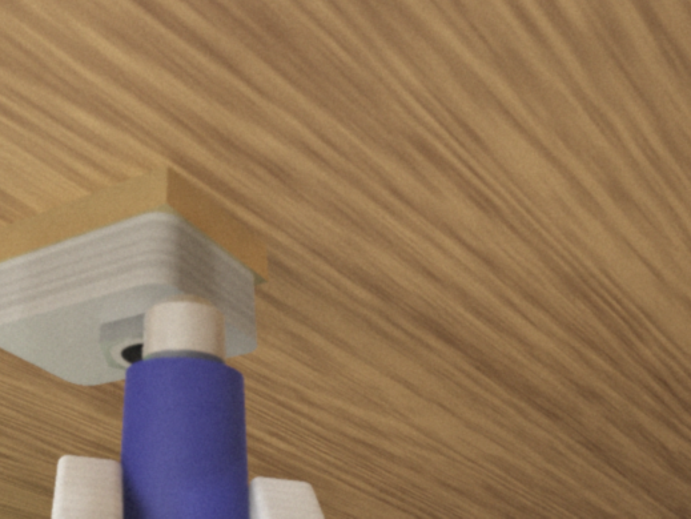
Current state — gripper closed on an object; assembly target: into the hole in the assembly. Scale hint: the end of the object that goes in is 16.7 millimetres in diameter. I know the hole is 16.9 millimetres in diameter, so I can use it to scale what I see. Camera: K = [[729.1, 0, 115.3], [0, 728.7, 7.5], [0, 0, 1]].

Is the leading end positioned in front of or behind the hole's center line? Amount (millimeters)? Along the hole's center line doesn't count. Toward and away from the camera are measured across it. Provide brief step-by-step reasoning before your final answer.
Leading end at (184, 305), hole at (155, 356)
Gap along the axis ≈ 0.5 mm
Pushed straight in, it lands at (184, 302)
Its miss has a component of 55.3 px toward the viewer
Scale that way ≈ 1.8 px/mm
Offset = 55.3 / 1.8 = 30.7 mm
=> 30.7 mm in front
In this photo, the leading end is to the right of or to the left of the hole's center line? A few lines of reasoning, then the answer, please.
Leading end at (184, 305), hole at (155, 356)
Gap along the axis ≈ 0.5 mm
Pushed straight in, it lands at (184, 302)
Its miss has a component of 28.0 px to the right
Scale that way ≈ 4.43 px/mm
Offset = 28.0 / 4.43 = 6.3 mm
=> Right
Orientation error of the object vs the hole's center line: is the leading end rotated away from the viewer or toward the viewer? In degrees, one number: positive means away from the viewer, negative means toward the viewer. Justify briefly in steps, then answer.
Leading end at (184, 305)
30 mm back along its center line: (183, 470)
If it were straight, that would be at (183, 467)
The difference has a component of 2.7 px away from the viewer
At about 1.53 px/mm, that's 2.7 / 1.53 = 1.8 mm
Its tail end leans asin(1.8 / 30) = 3° that way, so its leading end points toward the viewer
=> -3
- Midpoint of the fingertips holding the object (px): (181, 509)
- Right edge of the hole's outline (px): (190, 358)
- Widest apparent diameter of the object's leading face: 55 px
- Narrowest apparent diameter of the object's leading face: 21 px
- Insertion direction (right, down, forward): [0.08, -0.70, 0.71]
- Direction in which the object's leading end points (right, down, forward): [0.07, -0.74, 0.67]
